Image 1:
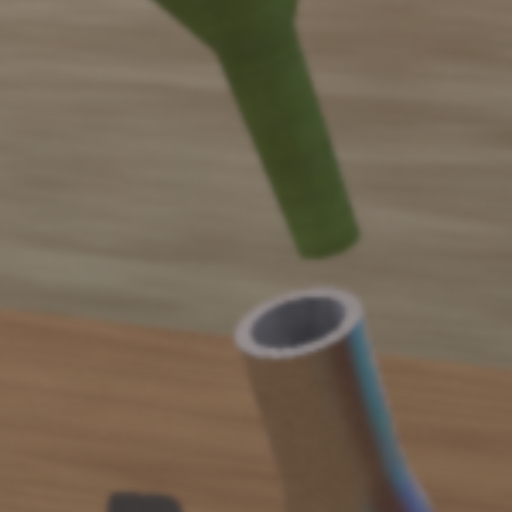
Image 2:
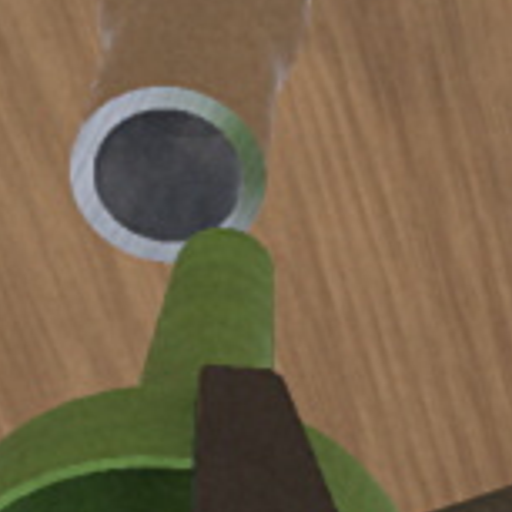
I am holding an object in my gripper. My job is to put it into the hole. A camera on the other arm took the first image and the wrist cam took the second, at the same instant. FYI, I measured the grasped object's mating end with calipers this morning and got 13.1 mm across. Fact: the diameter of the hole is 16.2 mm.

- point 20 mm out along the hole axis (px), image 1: [265, 215]
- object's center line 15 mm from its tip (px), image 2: [214, 339]
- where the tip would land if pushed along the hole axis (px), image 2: [231, 222]
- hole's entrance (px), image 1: [297, 322]
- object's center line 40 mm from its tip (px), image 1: [247, 19]
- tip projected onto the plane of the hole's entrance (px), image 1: [346, 302]
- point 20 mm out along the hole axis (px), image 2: [147, 269]
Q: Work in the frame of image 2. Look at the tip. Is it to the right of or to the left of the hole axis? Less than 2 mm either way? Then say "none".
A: right
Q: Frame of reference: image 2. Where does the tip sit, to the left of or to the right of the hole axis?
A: right
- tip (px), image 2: [224, 273]
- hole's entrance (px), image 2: [167, 176]
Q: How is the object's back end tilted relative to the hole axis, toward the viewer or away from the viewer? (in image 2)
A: toward
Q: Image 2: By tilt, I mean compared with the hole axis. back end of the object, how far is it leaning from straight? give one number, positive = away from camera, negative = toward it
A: -5.4°
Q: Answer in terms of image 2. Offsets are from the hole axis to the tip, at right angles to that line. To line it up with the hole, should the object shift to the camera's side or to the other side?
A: the camera's side
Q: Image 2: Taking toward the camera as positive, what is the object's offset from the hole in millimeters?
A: -4.1 mm
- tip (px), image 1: [329, 244]
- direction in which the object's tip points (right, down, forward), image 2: [0.10, -0.33, 0.94]
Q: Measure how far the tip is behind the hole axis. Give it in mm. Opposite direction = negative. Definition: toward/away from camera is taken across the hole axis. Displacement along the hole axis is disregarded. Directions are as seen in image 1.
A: 2.0
